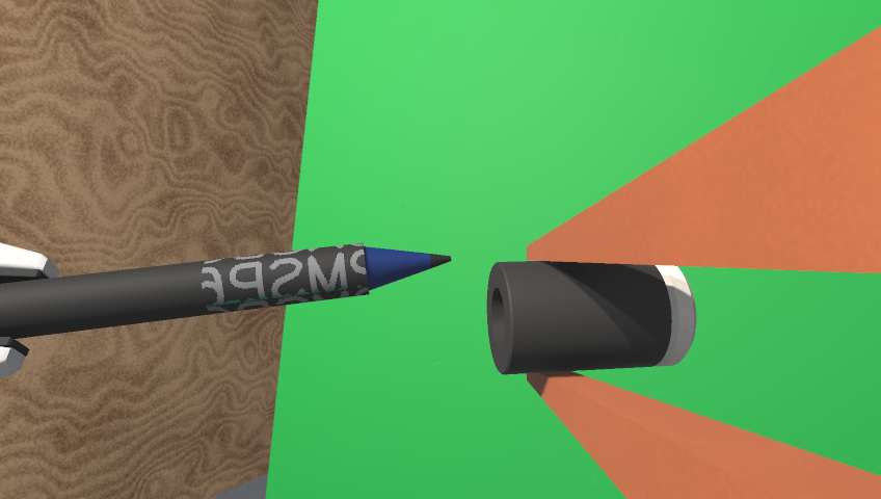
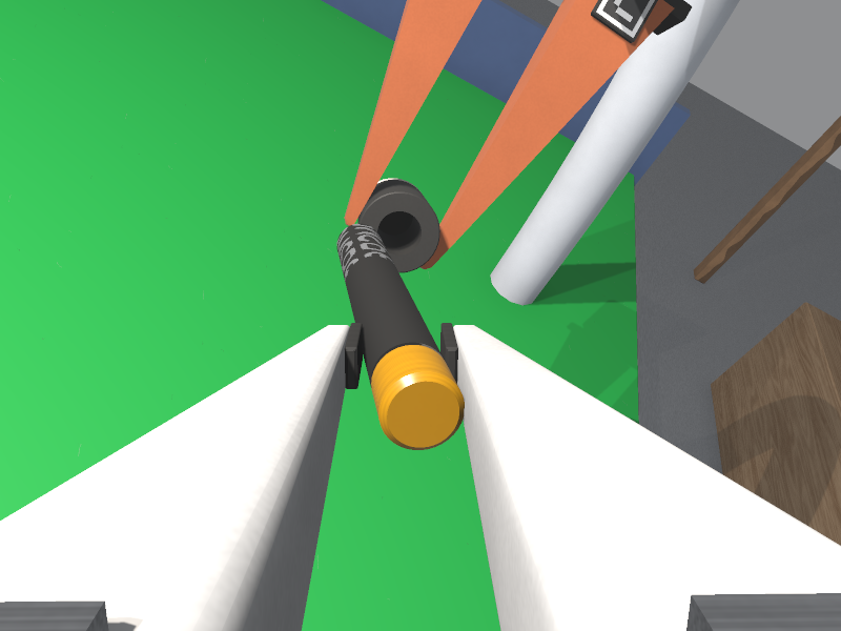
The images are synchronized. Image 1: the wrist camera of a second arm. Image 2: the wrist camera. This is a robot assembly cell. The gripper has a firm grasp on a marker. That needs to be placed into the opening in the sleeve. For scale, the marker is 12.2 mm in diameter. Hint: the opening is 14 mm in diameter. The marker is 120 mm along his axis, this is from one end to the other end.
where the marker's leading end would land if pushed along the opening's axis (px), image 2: (353, 224)
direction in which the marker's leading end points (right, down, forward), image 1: [0.98, -0.12, 0.13]
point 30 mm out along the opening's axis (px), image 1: (367, 322)
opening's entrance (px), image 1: (497, 317)

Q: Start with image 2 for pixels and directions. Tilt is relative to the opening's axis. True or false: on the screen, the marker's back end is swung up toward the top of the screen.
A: False

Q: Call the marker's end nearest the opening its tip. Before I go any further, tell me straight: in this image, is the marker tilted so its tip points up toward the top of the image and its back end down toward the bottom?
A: Yes
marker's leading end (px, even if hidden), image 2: (353, 229)
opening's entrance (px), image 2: (399, 233)
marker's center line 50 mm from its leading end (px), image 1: (234, 284)
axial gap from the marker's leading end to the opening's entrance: 10.0 mm
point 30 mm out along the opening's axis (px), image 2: (406, 253)
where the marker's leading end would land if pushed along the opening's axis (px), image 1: (491, 257)
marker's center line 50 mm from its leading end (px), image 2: (370, 276)

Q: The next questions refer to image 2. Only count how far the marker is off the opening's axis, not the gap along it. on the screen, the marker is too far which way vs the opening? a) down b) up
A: b

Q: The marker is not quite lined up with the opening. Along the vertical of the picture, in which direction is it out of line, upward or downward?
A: Upward
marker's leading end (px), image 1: (450, 258)
